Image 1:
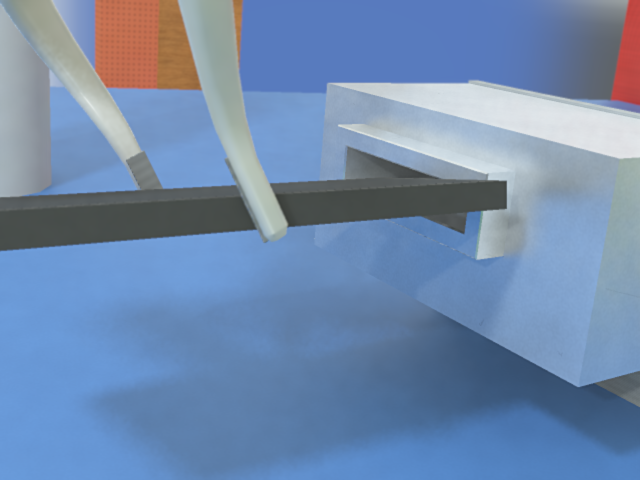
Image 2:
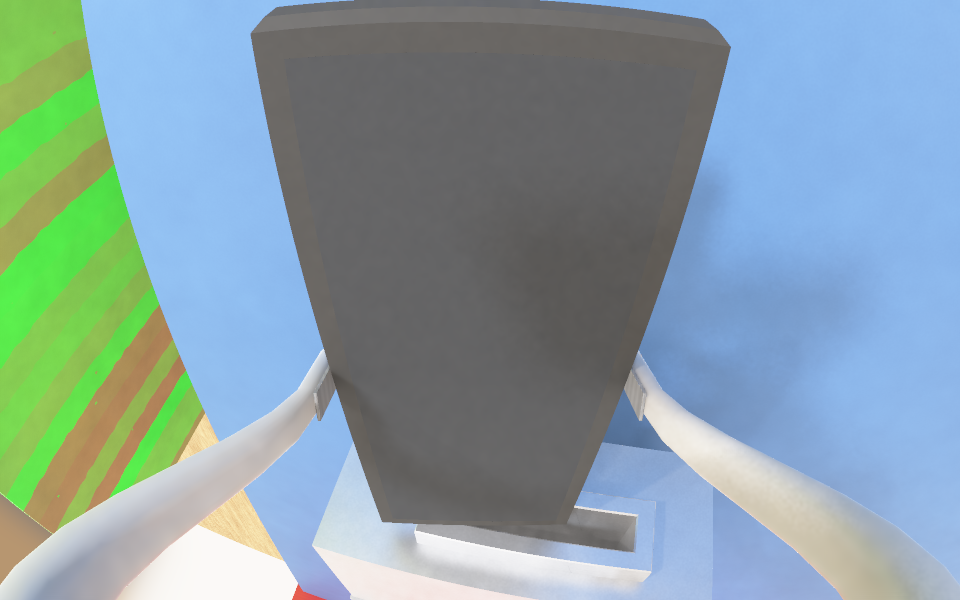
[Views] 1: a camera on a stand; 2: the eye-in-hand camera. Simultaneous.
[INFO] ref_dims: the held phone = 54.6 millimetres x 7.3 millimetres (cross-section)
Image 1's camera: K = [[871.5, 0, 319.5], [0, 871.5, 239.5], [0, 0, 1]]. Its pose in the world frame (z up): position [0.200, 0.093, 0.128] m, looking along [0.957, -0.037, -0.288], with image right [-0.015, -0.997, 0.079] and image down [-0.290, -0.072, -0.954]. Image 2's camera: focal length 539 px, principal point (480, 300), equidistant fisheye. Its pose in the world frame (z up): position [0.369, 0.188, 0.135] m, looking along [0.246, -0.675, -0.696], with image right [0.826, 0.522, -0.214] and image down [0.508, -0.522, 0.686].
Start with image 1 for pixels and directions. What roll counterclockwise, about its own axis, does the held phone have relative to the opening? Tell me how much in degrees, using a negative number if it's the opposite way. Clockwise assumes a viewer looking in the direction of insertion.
12
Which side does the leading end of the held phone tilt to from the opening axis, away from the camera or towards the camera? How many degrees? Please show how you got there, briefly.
If it were straight, the held phone would be seen about 49° from end-on
It's seen about 50° from end-on
Its back end leans 50 - 49 = 1° away from the camera, so its leading end points towards the camera
Answer: towards, 1°
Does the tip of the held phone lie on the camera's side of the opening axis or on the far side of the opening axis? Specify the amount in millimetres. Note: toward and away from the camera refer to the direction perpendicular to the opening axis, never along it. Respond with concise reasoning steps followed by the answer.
Image 1: leading end at (441, 191), opening at (399, 185)
Image 2: leading end at (474, 515), opening at (539, 519)
Let g be the gap along the axis, d the offset away from image 1's camera, and s the offset downward in image 1
s ≈ 2.6 mm
In image 1 it looks -11.6 mm out along the axis: 0.79 g + 0.62 d = -11.6
In image 2 it looks -19.1 mm across the axis (right is positive): 0.93 d - 0.37 s = -19.1
Solving: g = 0.6 mm, d = -19.5 mm
Answer: camera's side, 19.5 mm
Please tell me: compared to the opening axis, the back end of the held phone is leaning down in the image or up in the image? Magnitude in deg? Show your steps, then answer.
Leading end at (441, 191)
50 mm back along its center line: (287, 201)
If it were straight, that would be at (289, 203)
The difference has a component of 2.4 px up in the image
At about 3.99 px/mm, that's 2.4 / 3.99 = 0.6 mm
Its back end leans asin(0.6 / 50) = 1° that way, so its leading end points down in the image
Answer: up, 1°
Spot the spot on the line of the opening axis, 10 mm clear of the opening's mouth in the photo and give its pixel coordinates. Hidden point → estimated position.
(373, 187)
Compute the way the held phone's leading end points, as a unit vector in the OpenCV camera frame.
[0.85, -0.08, 0.52]
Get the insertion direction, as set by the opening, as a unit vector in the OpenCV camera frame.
[0.84, -0.09, 0.54]
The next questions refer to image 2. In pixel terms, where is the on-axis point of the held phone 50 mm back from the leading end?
(477, 432)
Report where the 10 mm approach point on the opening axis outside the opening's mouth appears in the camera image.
(543, 506)
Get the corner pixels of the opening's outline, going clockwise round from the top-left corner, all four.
(448, 483), (636, 515), (633, 551), (438, 518)
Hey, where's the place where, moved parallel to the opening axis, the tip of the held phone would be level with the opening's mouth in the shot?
(474, 516)
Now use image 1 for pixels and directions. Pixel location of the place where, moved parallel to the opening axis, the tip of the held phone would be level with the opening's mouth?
(443, 191)
